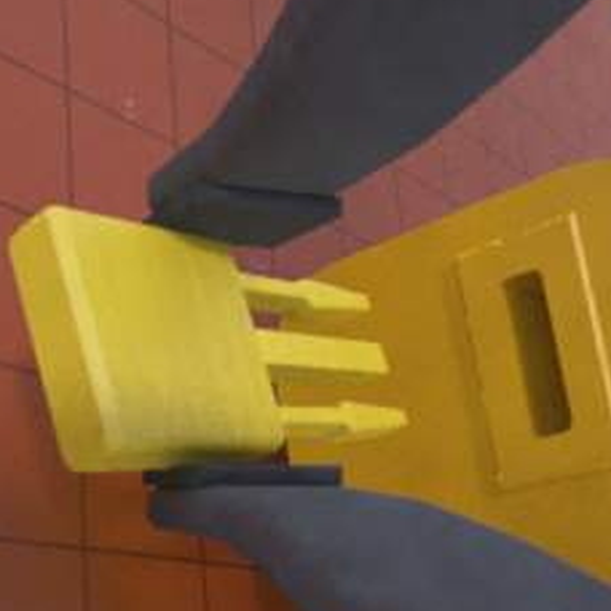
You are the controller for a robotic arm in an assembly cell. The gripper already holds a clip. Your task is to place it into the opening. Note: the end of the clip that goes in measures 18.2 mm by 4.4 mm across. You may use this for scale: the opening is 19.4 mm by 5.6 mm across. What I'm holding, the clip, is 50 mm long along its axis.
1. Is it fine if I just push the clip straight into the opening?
Not yet. Roll the clip 7° clockwise, as seen from its tail end. Shift the clip 4 mm toward the top of the picture and 16 mm toward the viewer. Then guide it straight in.
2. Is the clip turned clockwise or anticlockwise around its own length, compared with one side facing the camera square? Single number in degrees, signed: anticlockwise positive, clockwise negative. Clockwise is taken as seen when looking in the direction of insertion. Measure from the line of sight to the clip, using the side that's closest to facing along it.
27
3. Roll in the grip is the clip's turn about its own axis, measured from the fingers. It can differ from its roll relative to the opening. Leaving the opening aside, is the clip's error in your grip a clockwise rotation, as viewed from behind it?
No
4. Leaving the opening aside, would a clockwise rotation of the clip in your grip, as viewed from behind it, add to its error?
No
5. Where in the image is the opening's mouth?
(534, 354)
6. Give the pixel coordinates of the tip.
(371, 365)
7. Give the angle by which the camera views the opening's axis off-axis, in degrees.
25°
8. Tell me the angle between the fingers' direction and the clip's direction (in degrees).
61°
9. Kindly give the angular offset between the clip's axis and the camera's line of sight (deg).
32°
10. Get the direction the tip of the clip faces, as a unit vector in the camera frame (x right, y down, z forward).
[0.63, -0.03, 0.78]
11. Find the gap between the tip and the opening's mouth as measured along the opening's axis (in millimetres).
9 mm
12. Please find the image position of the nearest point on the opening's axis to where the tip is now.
(496, 346)
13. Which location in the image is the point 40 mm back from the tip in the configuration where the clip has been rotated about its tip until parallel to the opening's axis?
(128, 331)
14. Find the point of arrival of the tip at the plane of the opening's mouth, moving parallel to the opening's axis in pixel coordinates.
(412, 371)
